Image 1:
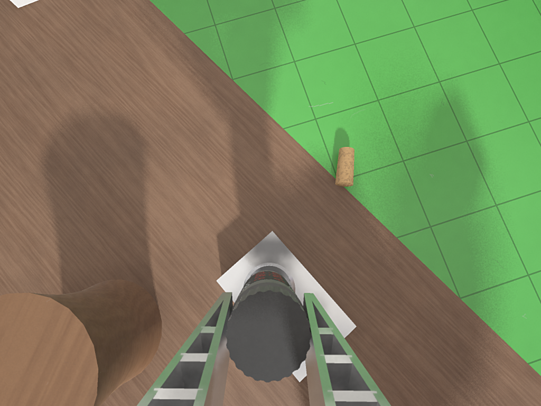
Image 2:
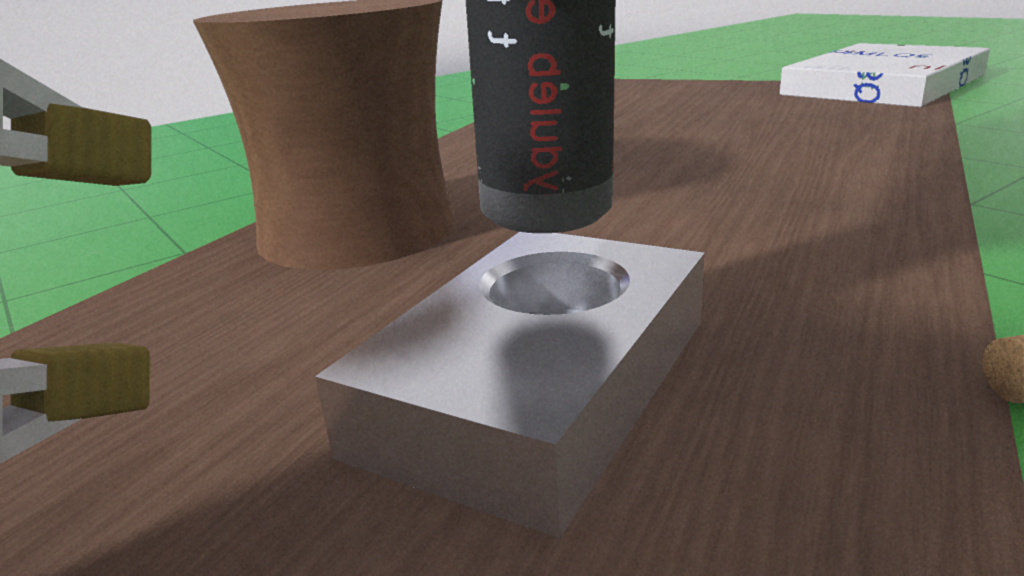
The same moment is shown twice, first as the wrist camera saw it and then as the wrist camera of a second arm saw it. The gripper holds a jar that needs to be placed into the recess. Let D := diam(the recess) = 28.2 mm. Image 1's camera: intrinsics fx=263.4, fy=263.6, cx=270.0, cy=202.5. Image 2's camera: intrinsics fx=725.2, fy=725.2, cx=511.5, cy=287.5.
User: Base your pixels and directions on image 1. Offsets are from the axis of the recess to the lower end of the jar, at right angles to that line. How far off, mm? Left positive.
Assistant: 1.3 mm

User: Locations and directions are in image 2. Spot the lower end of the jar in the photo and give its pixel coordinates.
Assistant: [546, 212]

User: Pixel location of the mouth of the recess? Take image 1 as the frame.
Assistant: [269, 289]

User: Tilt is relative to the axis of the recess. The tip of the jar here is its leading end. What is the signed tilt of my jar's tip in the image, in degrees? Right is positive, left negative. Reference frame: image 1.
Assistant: -2°

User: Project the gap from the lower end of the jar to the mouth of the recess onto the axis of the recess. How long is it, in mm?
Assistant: 15.1 mm

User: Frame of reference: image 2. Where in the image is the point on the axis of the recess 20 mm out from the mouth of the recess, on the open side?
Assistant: [549, 190]

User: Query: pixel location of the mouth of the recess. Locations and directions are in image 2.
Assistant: [554, 280]

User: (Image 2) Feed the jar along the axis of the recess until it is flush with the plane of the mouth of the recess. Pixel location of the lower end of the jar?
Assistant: [549, 278]

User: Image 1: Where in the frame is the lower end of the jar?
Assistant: [266, 294]

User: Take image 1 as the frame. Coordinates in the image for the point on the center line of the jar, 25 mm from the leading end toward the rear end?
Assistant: [267, 304]

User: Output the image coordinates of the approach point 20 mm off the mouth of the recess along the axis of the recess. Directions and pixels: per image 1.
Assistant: [268, 295]

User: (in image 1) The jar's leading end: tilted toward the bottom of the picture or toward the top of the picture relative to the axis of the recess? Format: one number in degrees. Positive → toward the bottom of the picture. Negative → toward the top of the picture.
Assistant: 1

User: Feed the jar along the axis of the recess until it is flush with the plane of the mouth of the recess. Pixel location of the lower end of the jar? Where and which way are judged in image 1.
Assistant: [267, 290]

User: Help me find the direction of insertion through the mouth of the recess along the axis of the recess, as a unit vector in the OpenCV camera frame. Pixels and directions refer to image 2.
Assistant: [0.07, 0.90, 0.42]

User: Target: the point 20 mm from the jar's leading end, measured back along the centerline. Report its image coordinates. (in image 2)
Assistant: [543, 115]

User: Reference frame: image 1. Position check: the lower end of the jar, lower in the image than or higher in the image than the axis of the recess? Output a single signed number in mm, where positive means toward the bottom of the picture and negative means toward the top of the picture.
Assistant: 0.5

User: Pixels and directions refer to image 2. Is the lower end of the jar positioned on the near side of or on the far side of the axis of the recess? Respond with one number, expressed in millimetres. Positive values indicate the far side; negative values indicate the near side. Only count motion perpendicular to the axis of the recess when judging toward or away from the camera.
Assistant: 1.0
